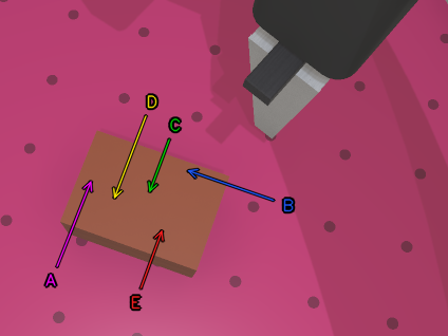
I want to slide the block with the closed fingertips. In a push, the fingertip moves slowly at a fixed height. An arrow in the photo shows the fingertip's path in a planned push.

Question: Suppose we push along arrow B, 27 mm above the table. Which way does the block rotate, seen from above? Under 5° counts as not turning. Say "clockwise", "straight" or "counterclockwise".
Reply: counterclockwise
